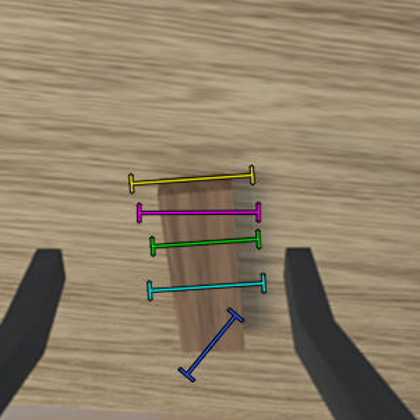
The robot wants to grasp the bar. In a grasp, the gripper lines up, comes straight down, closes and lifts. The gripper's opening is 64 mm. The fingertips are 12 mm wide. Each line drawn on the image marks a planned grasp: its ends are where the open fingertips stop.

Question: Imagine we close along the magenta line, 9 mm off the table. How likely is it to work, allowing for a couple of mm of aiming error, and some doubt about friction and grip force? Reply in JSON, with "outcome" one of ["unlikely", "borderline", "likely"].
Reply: {"outcome": "likely"}
